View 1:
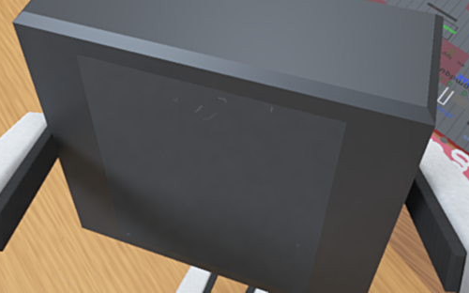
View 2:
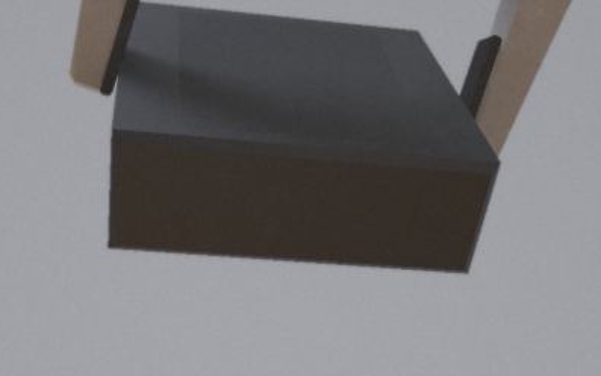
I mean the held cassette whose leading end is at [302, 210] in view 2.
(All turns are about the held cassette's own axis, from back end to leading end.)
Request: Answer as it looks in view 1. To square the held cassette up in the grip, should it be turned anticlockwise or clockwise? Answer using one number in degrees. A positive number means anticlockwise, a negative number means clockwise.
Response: 15
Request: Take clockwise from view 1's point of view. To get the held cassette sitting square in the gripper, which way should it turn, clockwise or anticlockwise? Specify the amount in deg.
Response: 15° anticlockwise
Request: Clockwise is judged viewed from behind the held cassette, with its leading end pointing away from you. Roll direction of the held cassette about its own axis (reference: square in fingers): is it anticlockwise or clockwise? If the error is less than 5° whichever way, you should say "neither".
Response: Clockwise
